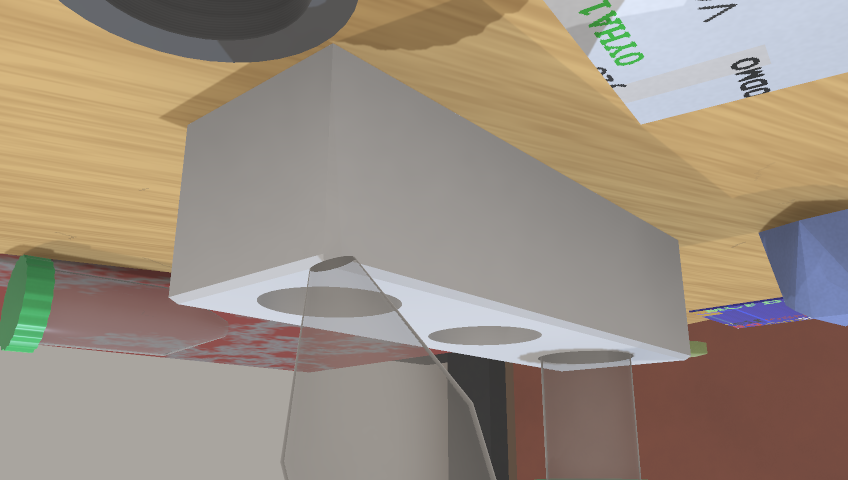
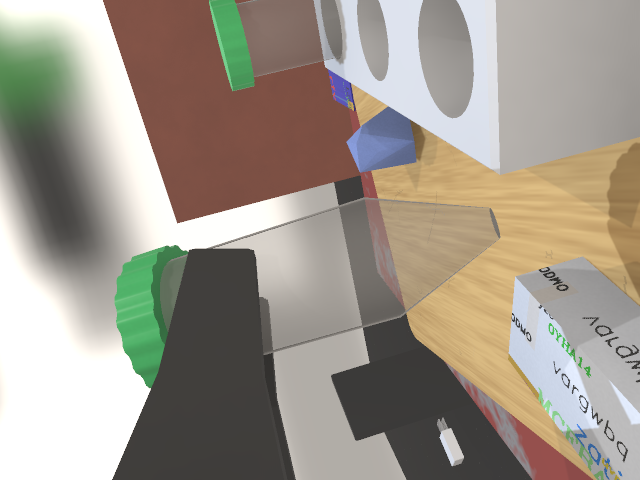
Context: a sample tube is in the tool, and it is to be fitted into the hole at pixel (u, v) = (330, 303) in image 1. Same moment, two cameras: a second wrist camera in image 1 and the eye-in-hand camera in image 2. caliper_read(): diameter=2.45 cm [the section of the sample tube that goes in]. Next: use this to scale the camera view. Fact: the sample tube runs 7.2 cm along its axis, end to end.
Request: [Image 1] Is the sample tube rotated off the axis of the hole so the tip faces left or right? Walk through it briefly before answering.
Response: Tip at [332, 263]
20 mm back along its center line: [373, 415]
If it were straight, that would be at [326, 422]
The difference has a component of 47.8 px right
At about 8.18 px/mm, that's 47.8 / 8.18 = 5.8 mm
Its rear end leans asin(5.8 / 20) = 17° that way, so its tip points left
Answer: Left

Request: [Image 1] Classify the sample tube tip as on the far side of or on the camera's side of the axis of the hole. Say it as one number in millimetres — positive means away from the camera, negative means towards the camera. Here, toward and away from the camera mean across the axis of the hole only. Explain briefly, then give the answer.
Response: Image 1: tip at [332, 263], hole at [330, 303]
Image 2: tip at [494, 223], hole at [443, 54]
Let g be the gap along the axis, d the offset away from image 1's camera, and s the offset to the right in image 1
s ≈ 0.1 mm
In image 1 it looks -5.1 mm out along the axis: 0.98 g + 0.21 d = -5.1
In image 2 it looks 32.0 mm across the axis (down is positive): -0.88 d + 0.48 s = 32.0
Solving: g = 2.6 mm, d = -36.3 mm
Answer: -36.3

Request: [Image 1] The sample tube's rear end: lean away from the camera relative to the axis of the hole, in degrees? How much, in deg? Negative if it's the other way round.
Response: 2

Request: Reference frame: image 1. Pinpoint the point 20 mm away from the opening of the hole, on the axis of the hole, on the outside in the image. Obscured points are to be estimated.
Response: [325, 417]

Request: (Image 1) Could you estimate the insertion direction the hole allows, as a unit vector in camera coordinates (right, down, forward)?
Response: [0.00, -0.96, 0.29]

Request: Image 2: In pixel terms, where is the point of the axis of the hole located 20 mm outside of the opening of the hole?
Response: [350, 77]

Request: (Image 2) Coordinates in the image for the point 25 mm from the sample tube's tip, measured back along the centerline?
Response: [368, 261]

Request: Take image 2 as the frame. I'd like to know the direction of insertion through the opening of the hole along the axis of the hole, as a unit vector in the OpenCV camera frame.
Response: [0.96, -0.26, 0.12]

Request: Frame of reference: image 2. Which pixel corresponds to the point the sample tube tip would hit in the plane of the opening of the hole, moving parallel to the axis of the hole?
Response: [507, 219]

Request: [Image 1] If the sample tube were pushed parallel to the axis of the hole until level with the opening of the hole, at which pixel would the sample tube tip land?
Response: [333, 244]

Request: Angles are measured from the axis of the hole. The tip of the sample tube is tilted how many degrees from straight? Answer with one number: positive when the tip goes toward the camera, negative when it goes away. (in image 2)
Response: +17°

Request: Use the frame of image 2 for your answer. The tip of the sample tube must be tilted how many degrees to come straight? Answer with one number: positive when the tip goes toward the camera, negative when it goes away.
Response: -17°
